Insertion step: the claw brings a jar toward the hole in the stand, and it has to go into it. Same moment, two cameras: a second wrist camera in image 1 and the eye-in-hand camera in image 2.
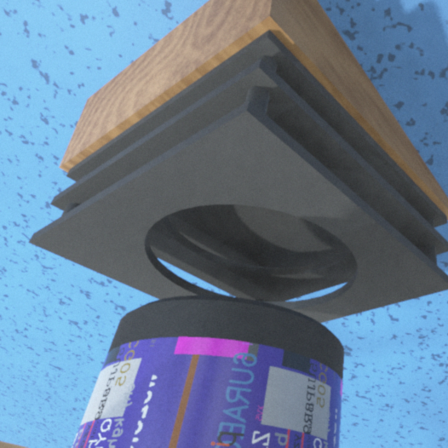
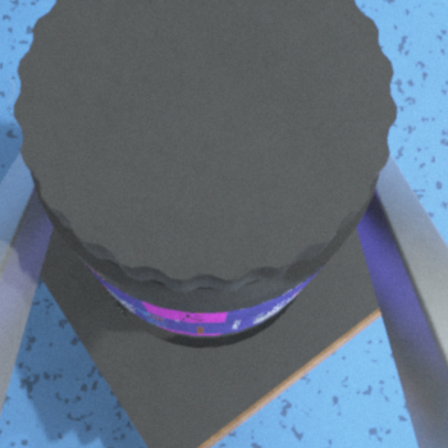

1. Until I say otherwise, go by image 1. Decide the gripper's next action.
It's lined up and straight, so guide it straight in.
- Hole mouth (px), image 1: [254, 266]
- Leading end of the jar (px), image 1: [236, 339]
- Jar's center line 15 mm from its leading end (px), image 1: [224, 396]
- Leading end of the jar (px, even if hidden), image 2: [204, 220]
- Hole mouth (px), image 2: [203, 234]
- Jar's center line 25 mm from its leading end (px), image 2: [204, 194]
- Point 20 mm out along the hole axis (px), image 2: [203, 218]
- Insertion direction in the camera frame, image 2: [0.00, 0.33, 0.94]
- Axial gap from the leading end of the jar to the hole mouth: 0.0240 m
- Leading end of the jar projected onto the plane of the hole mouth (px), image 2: [204, 239]
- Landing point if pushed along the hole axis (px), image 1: [252, 263]
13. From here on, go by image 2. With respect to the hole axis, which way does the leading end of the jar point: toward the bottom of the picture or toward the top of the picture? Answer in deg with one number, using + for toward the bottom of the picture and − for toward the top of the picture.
0
